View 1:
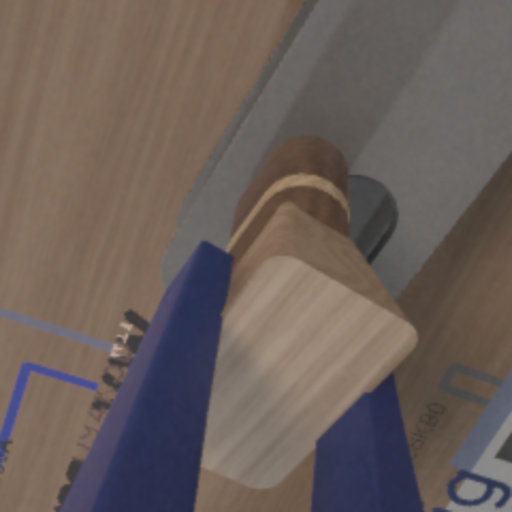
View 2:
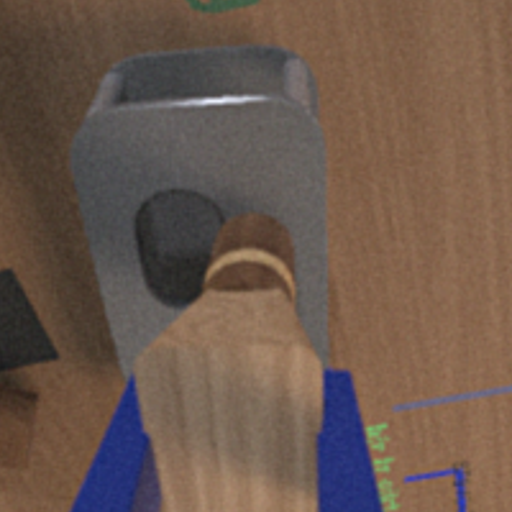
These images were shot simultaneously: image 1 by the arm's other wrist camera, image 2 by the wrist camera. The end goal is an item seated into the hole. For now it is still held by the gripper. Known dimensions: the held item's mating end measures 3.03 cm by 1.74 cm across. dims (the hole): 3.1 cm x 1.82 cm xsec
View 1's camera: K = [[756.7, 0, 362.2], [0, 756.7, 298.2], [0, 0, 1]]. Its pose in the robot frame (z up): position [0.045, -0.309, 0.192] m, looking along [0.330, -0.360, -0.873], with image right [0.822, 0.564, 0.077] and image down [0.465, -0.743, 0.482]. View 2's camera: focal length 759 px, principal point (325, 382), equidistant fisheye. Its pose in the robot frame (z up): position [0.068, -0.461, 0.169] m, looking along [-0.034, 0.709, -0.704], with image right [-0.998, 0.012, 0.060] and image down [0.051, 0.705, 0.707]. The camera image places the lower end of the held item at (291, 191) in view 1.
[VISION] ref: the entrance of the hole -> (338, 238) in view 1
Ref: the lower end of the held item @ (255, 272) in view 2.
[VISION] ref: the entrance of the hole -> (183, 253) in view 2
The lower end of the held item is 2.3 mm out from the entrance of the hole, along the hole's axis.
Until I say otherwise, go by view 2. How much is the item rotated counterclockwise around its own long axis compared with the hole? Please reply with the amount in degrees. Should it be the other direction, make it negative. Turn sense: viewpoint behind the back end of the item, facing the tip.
-1.4
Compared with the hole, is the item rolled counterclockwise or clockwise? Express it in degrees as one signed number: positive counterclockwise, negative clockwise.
-1.4
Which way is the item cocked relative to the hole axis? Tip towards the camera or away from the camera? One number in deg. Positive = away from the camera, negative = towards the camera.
7.9
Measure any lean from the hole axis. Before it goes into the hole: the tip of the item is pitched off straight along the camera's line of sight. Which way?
Away from the lens
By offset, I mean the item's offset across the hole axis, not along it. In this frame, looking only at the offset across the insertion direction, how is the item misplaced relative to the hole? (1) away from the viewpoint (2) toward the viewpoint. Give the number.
1
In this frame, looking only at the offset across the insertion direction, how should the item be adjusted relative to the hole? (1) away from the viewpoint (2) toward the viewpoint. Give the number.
2
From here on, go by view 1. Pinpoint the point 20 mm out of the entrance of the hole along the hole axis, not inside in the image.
(343, 278)
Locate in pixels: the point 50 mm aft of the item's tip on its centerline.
(276, 336)
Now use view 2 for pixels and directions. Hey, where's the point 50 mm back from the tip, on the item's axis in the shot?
(240, 415)
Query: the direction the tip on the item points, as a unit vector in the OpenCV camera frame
[-0.02, -0.60, 0.80]
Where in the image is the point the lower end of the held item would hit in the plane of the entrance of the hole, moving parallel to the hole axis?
(255, 266)
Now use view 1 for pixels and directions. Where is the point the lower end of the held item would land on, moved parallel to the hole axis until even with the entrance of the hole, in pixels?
(291, 187)
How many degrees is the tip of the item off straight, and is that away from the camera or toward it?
7.9°, toward the camera
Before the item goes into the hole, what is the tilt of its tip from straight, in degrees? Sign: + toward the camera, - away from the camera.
+7.9°
